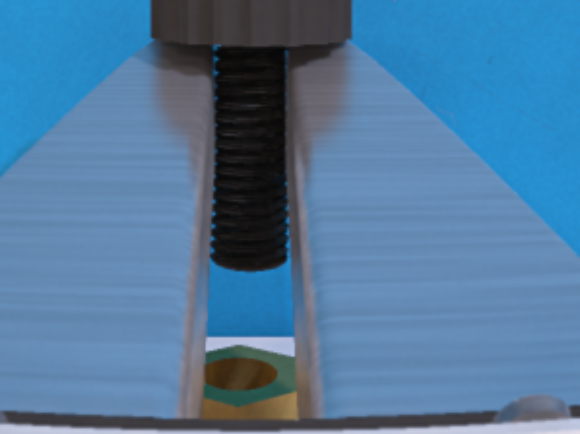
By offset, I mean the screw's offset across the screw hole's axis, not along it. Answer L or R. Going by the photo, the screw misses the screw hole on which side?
R
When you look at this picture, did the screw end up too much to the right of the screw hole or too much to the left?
right
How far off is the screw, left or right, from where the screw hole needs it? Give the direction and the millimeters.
1 mm right
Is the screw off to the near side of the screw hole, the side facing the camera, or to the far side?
near
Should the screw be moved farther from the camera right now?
Yes
